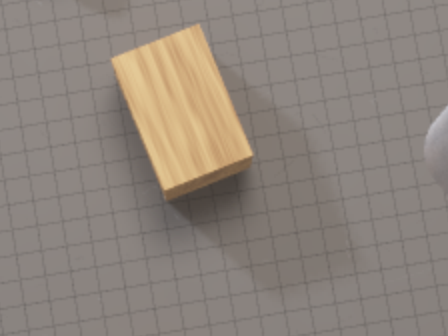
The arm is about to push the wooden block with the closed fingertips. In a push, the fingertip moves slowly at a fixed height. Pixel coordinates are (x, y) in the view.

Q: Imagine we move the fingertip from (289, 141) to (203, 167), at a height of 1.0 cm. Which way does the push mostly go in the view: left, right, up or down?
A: left

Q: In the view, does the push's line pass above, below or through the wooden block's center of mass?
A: Below it

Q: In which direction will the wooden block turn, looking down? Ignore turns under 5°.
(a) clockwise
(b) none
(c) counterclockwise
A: a
